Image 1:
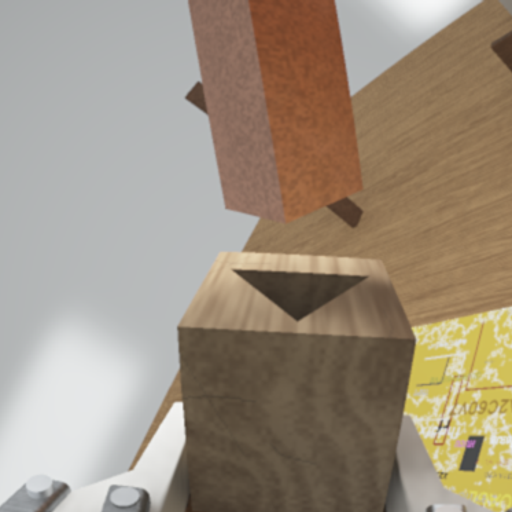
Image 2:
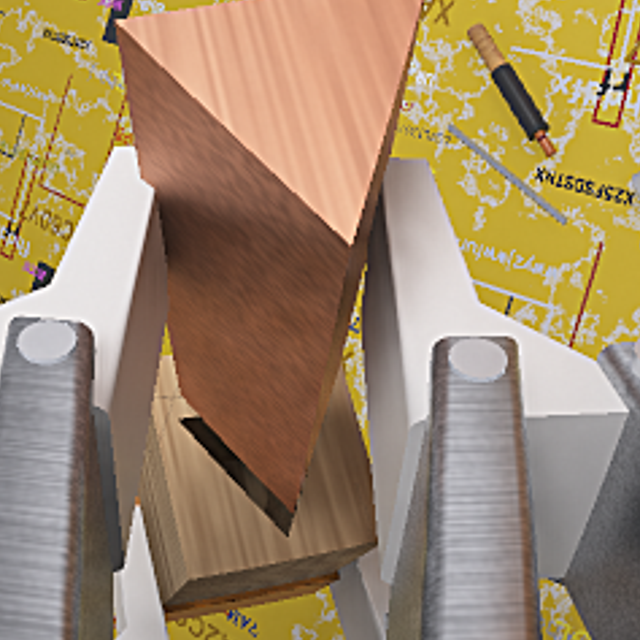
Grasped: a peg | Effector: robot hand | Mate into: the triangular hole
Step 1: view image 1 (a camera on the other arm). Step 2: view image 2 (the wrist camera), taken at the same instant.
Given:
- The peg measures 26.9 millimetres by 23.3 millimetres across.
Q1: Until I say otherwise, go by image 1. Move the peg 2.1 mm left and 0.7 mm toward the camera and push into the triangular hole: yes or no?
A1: No. That move goes the wrong way. Swing the peg's rear end 11° right, pivoting on its tip. Shift the peg 2.1 mm right and 0.7 mm toward the camera. Then slide it straight in.
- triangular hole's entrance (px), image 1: [299, 286]
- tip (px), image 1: [291, 205]
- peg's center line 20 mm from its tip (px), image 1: [273, 94]
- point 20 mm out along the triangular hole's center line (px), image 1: [304, 178]
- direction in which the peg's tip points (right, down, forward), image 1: [0.16, 0.91, 0.39]
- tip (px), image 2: [271, 423]
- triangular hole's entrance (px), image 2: [265, 450]
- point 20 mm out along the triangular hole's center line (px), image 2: [292, 415]
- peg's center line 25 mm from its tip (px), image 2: [275, 373]
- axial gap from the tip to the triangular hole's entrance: 14.9 mm
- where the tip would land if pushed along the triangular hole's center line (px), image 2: [253, 448]
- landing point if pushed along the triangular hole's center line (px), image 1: [288, 284]
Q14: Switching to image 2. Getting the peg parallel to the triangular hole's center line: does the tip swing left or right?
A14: left
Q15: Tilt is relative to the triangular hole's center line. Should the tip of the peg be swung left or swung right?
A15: It should be swung left.
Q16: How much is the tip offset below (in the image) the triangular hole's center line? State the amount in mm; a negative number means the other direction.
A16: -0.2
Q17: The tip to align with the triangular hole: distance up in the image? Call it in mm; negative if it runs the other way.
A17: -0.2
